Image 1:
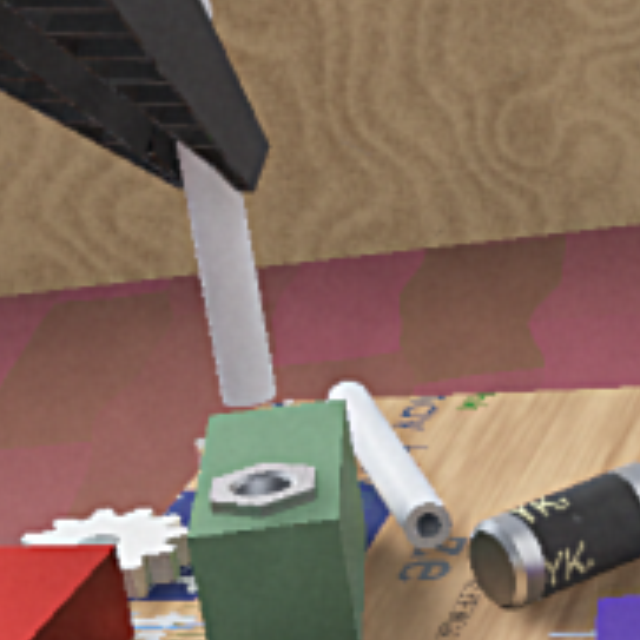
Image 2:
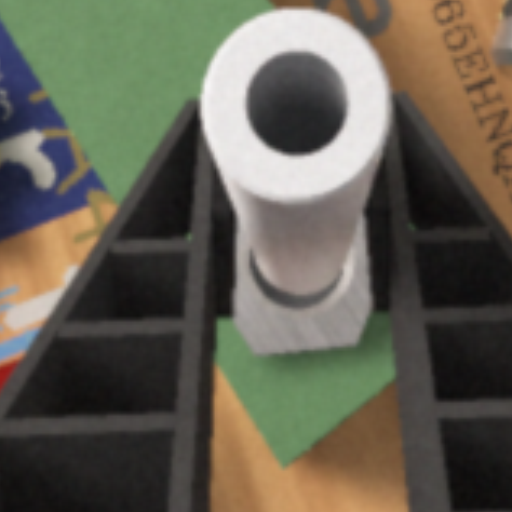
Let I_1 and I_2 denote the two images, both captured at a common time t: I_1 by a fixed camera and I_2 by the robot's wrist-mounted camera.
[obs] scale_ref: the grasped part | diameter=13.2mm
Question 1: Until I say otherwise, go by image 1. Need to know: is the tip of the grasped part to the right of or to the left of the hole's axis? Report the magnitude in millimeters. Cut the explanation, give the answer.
Right, 0.6 mm
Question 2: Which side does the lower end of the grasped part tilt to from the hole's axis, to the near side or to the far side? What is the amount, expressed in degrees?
0.0°
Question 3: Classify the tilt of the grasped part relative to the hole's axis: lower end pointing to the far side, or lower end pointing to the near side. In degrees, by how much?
0.0°
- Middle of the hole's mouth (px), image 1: (262, 483)
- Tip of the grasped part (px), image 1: (249, 397)
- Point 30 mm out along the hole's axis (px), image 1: (242, 367)
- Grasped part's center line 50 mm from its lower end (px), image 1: (214, 194)
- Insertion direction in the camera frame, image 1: [0.12, 0.86, 0.50]
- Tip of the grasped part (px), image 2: (301, 242)
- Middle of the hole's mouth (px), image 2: (297, 256)
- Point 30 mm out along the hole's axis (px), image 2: (296, 238)
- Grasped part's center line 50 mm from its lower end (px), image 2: (300, 202)
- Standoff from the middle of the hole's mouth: 22.4 mm
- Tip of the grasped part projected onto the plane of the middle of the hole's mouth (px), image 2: (301, 255)
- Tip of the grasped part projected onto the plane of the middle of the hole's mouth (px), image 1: (265, 483)
